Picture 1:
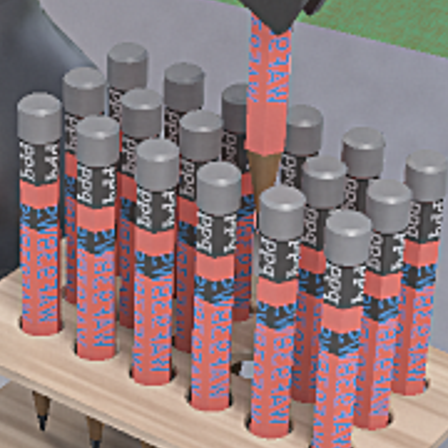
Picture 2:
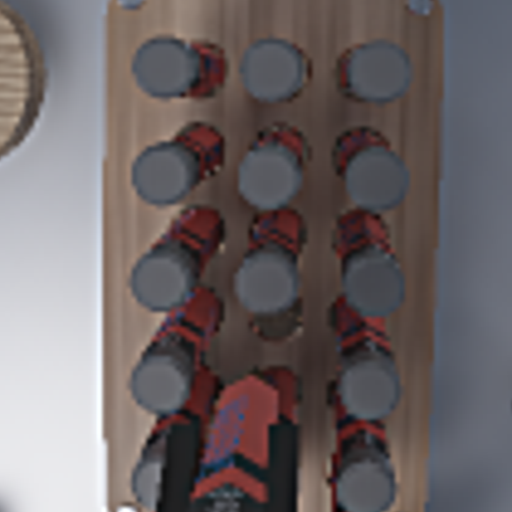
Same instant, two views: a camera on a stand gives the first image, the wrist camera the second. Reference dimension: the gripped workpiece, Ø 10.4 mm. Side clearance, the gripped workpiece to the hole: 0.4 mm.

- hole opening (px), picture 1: [250, 363]
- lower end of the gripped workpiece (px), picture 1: [260, 231]
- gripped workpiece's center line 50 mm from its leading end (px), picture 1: [270, 46]
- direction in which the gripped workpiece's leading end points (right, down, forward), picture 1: [-0.06, 0.86, 0.51]
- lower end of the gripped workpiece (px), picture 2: [256, 370]
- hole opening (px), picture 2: [276, 314]
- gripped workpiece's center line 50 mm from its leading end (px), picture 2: [241, 452]
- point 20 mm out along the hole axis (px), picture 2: [273, 334]
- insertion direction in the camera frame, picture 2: [0.04, -0.09, 1.00]
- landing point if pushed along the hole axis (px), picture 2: [265, 325]
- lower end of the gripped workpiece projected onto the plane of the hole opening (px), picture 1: [253, 371]
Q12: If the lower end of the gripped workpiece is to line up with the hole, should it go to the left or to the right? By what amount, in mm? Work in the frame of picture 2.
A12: right, 2.4 mm
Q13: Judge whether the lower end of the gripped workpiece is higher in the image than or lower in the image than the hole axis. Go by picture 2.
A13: lower
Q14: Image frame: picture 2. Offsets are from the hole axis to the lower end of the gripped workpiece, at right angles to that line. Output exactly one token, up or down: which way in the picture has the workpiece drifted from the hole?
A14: down
